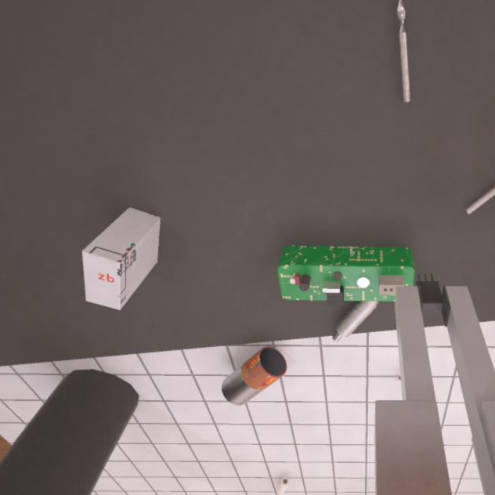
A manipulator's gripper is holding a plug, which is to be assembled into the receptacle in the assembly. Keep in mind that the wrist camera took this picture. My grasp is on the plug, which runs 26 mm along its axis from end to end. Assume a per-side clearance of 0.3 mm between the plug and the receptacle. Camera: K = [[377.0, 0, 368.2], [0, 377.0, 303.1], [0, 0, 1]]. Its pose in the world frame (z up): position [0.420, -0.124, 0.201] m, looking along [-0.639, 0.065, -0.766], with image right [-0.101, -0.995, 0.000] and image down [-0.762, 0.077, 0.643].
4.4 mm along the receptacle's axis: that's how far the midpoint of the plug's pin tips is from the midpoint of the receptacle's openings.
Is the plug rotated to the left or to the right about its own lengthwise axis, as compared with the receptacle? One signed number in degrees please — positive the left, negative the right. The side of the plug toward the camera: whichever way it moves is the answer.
+1

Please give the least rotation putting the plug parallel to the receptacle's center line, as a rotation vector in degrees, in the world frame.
[0, 0, 0]

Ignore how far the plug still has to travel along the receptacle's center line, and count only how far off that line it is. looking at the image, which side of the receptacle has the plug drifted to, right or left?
right

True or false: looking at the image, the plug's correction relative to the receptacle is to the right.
False

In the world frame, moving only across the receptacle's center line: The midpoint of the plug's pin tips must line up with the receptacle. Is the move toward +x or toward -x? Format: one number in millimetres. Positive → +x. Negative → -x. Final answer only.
-12

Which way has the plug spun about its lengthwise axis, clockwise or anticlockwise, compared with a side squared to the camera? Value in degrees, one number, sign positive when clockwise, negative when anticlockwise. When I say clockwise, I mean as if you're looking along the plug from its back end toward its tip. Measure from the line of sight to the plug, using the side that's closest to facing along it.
+15

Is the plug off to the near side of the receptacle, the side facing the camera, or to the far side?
near

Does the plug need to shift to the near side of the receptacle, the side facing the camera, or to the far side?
far

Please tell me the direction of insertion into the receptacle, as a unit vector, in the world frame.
[0.00, 0.00, -1.00]

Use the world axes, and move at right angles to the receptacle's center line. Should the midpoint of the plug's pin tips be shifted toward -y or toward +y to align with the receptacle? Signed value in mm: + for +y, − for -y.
+18

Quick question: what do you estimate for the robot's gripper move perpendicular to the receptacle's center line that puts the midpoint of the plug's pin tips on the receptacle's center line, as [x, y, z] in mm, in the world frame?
[-11.9, 18.5, 0.0]

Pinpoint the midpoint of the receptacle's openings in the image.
[391, 290]

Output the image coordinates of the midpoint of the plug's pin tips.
[424, 274]

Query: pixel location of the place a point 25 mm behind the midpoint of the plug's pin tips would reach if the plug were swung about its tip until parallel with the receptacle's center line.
[430, 304]

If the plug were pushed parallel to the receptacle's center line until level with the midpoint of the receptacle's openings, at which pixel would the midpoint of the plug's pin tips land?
[423, 270]
